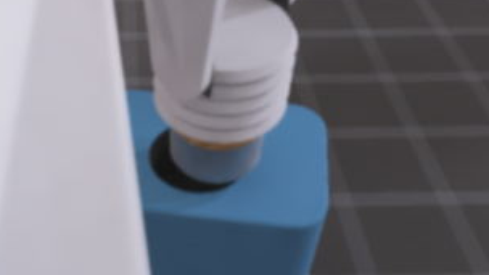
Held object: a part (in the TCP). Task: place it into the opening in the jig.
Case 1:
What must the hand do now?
Shift the part 5 mm to the left and 3 mm away from the viewer. Then slide it straight in.
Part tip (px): (215, 150)
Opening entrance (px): (197, 155)
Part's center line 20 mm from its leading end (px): (219, 96)
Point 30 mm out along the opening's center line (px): (203, 74)
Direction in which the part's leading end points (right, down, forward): [0.03, 0.67, 0.74]
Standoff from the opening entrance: 5 mm
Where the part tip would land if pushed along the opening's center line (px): (213, 164)
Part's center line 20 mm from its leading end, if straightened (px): (220, 96)
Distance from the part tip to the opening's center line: 5 mm
